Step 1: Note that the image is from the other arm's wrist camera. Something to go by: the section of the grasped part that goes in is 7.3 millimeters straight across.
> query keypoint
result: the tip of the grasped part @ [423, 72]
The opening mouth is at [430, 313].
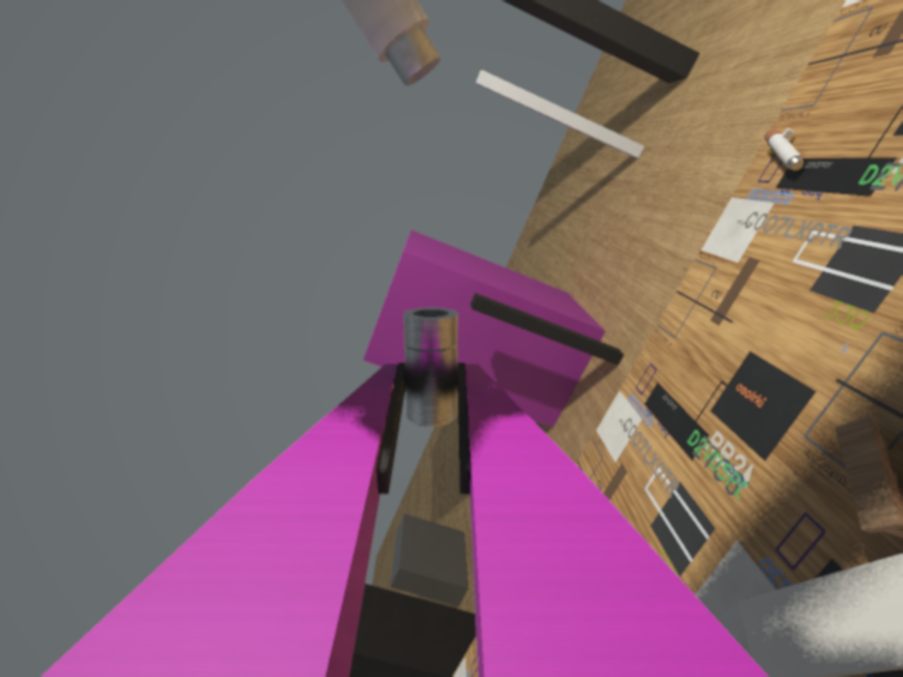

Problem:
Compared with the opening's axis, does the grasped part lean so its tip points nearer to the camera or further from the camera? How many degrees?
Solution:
Further, 1.1°

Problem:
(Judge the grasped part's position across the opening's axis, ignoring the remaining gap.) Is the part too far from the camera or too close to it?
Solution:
Too close to the camera, by 13 mm.

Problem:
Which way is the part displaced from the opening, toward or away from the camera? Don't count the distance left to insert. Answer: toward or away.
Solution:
toward

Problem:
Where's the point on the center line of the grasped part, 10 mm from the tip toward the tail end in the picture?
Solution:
[386, 13]

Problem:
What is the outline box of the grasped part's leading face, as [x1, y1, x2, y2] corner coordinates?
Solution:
[404, 57, 441, 86]

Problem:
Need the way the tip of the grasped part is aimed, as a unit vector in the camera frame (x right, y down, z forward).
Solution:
[0.56, 0.79, 0.26]

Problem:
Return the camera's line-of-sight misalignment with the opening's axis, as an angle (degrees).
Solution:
77.4°

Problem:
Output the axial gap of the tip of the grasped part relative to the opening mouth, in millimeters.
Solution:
43 mm

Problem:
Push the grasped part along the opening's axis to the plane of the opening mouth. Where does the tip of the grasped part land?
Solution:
[426, 327]
